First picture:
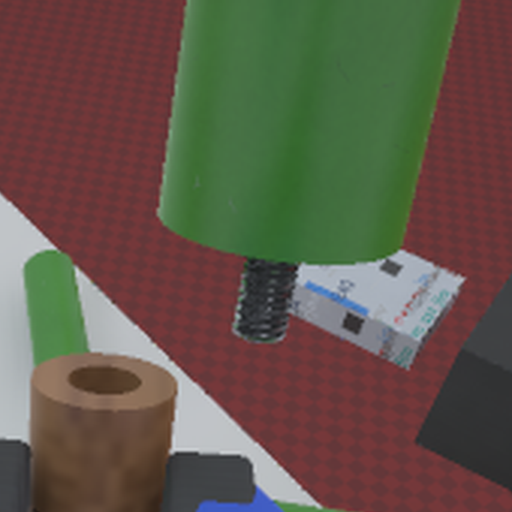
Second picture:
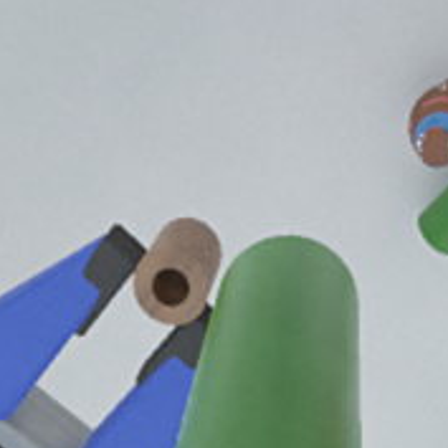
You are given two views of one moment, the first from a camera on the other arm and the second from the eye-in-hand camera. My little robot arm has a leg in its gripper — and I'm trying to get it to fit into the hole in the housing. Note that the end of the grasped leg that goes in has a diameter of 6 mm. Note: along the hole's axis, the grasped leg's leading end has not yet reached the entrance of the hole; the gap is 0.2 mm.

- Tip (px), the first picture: (258, 334)
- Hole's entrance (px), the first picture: (104, 380)
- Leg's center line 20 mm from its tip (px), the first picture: (294, 144)
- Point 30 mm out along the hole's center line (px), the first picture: (129, 45)
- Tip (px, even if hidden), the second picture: (289, 286)
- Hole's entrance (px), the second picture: (170, 287)
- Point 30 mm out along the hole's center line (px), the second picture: (142, 343)
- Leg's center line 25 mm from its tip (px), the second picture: (283, 337)
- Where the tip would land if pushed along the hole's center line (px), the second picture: (289, 286)
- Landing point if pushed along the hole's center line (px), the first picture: (258, 336)

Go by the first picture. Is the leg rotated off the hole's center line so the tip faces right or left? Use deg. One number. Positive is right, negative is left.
-2

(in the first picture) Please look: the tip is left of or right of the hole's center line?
Right

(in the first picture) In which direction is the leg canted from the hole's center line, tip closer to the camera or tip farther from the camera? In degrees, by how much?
1° farther

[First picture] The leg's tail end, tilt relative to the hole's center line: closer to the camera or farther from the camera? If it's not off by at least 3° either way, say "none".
none

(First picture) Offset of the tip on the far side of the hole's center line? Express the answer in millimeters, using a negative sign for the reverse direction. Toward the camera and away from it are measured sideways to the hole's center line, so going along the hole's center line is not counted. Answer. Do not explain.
17
